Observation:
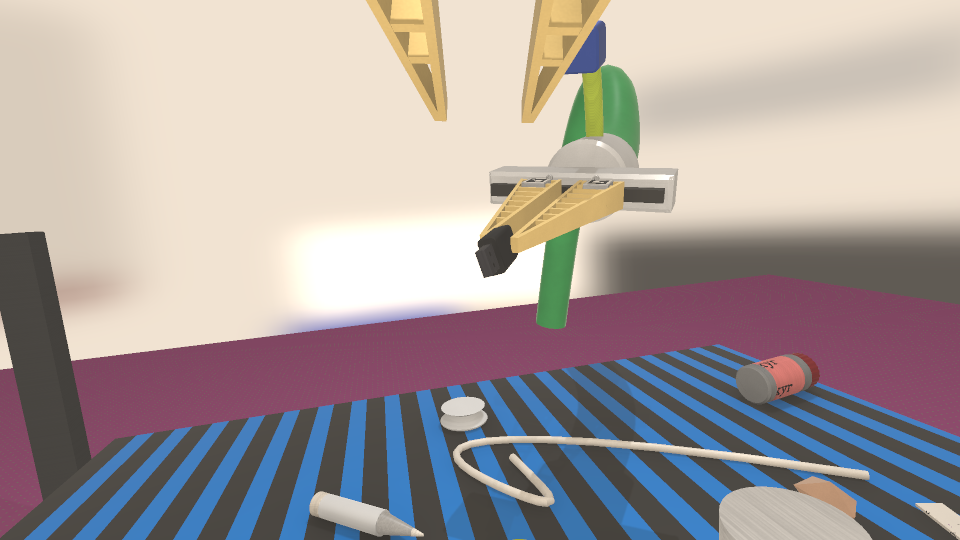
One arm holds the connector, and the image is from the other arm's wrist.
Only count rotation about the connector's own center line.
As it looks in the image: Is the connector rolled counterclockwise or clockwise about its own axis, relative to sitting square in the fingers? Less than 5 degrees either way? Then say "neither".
Counterclockwise
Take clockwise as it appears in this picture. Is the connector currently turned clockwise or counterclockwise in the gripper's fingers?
Counterclockwise
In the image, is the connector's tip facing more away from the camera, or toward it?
Toward
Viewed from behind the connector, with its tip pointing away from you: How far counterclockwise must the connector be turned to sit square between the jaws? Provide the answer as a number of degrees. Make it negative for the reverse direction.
+18.5
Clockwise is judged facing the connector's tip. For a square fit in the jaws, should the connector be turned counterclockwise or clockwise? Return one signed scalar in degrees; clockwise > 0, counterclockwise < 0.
+18.5
